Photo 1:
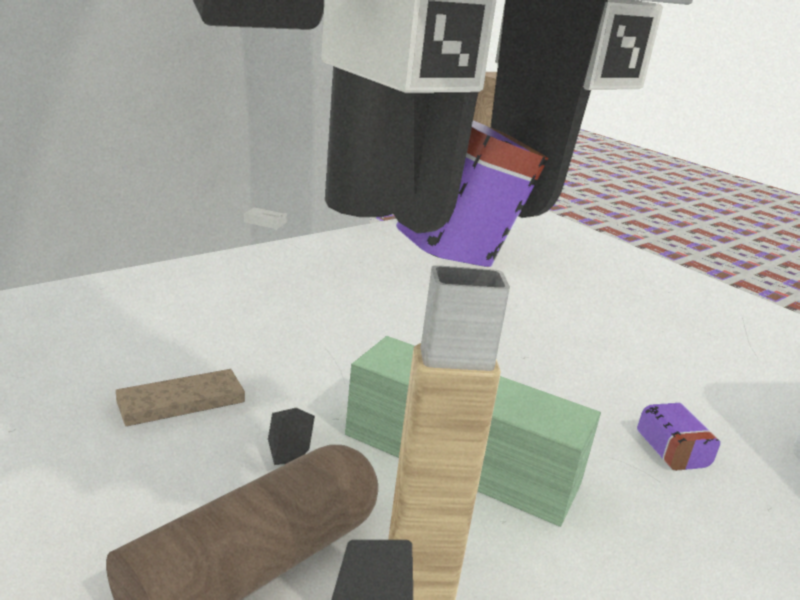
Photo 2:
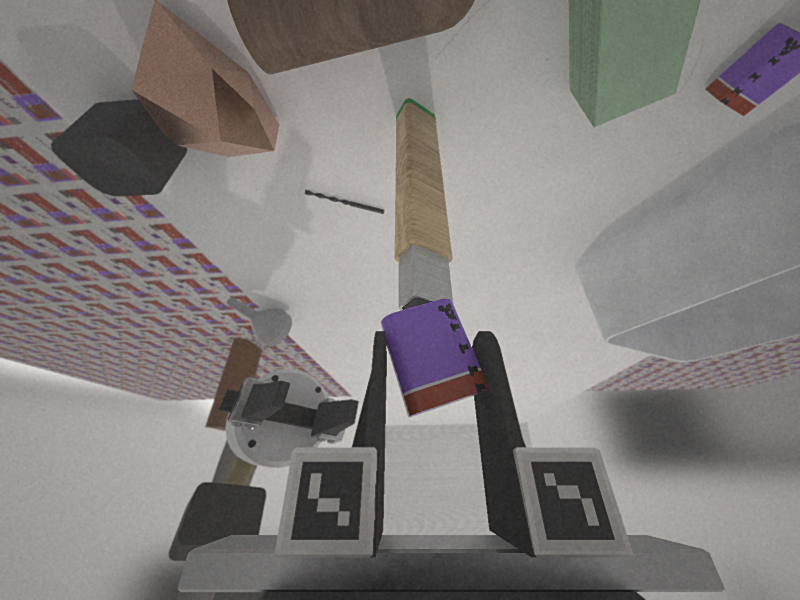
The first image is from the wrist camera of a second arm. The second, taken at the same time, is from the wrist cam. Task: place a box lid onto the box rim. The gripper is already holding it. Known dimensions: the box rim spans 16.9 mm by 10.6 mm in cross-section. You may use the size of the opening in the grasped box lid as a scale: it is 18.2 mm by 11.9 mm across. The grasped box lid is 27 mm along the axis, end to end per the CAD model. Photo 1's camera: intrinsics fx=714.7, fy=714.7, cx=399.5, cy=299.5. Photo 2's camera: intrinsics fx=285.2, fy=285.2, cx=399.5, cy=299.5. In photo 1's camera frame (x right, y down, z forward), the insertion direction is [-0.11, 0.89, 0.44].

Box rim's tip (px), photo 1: (470, 276)
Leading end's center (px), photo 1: (444, 246)
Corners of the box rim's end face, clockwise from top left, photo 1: (430, 264), (502, 270), (511, 289), (435, 284)
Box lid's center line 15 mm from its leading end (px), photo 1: (473, 186)
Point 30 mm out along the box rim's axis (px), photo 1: (491, 145)
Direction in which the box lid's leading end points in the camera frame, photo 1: [-0.41, 0.85, 0.33]
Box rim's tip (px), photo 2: (426, 308)
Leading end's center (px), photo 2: (415, 315)
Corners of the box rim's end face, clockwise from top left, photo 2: (396, 309), (413, 294), (456, 308), (436, 320)
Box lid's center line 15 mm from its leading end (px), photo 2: (432, 361)
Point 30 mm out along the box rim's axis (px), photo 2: (431, 400)
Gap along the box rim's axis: 6 mm
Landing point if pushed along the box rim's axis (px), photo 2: (415, 299)
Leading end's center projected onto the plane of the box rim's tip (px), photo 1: (440, 269)
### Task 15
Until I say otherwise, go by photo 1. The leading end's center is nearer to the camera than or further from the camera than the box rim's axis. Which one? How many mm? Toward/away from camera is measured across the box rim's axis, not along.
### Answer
2 mm further
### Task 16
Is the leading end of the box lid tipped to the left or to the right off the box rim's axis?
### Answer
Left
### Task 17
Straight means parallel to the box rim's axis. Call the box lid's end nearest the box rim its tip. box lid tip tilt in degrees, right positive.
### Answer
-17
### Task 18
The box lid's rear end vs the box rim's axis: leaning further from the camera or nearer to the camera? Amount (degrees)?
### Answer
7° further
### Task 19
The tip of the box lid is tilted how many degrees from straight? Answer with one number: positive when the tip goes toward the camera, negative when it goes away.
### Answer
+7°
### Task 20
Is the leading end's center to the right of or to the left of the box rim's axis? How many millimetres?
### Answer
7 mm left
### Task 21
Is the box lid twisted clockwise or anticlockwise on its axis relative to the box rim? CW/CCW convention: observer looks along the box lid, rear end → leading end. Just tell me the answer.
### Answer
Anticlockwise
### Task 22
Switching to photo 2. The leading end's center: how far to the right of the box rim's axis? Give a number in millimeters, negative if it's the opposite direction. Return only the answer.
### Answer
-3
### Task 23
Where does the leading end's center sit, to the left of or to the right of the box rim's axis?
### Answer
Left
